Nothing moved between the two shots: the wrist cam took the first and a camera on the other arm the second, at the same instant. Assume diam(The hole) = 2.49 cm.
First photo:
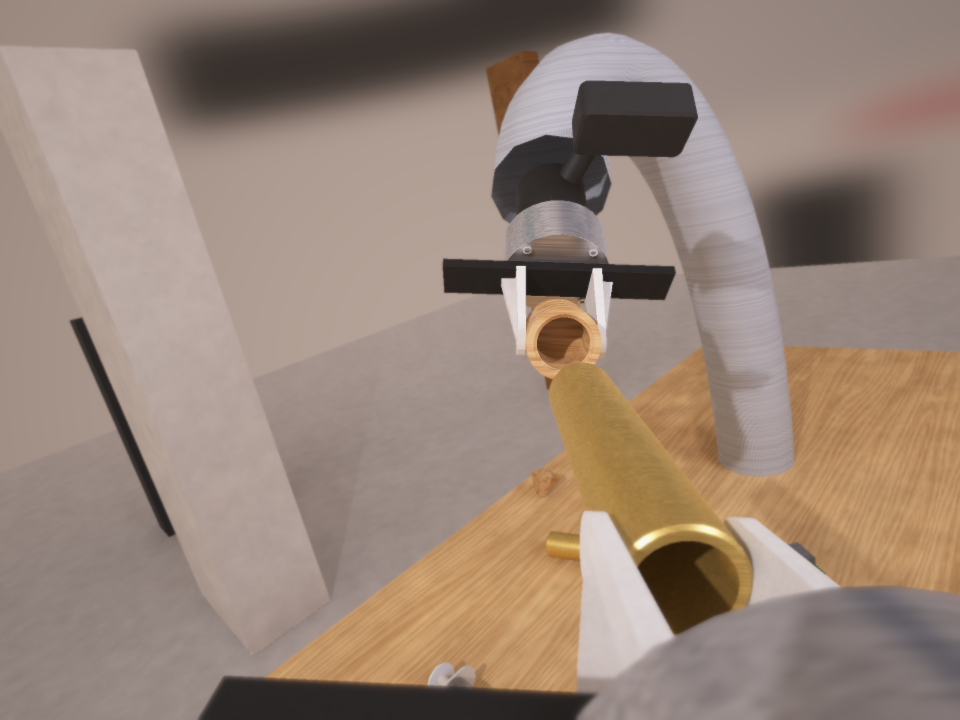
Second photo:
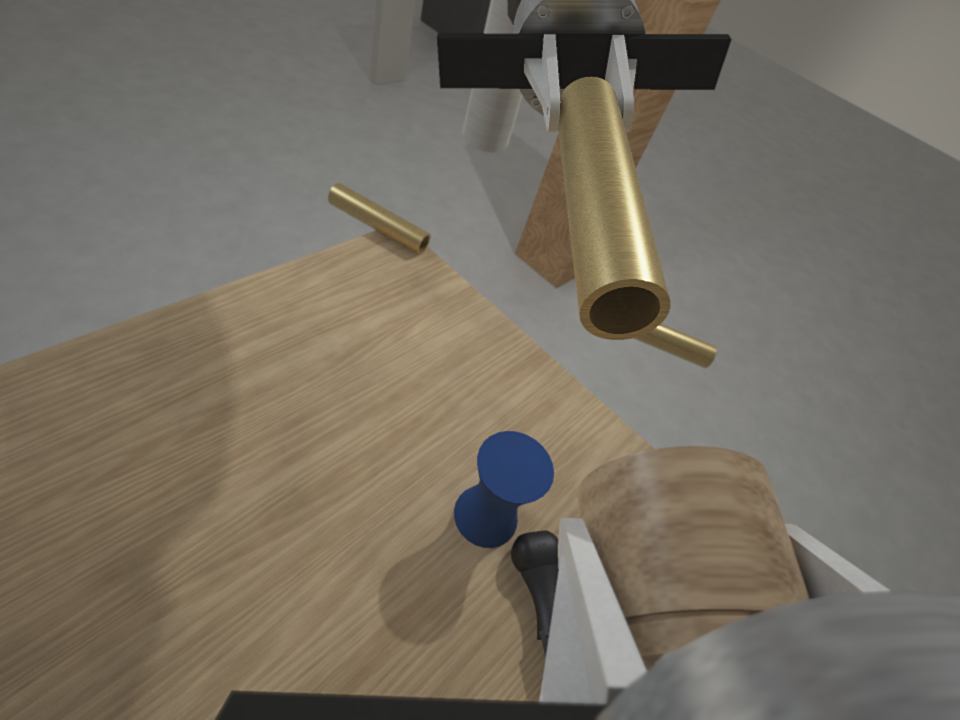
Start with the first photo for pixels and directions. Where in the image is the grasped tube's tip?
(580, 393)
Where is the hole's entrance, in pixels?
(563, 344)
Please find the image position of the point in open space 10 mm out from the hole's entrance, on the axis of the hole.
(566, 349)
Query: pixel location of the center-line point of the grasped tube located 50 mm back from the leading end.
(609, 447)
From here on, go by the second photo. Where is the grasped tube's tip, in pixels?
(624, 311)
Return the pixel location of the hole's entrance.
(669, 490)
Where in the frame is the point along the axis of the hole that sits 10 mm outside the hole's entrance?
(659, 444)
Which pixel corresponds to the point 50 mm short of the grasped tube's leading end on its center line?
(603, 198)
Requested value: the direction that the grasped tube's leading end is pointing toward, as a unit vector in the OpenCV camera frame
[-0.03, 0.79, -0.61]
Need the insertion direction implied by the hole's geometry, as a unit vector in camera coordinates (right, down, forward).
[-0.03, 0.79, -0.61]
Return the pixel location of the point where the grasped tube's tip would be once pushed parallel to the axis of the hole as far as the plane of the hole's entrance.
(660, 504)
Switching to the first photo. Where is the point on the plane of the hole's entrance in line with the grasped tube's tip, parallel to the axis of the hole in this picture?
(562, 358)
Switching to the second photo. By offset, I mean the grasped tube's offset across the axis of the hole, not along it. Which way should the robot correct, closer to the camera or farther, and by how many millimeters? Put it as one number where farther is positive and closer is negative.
-7 mm
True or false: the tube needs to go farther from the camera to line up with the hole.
False
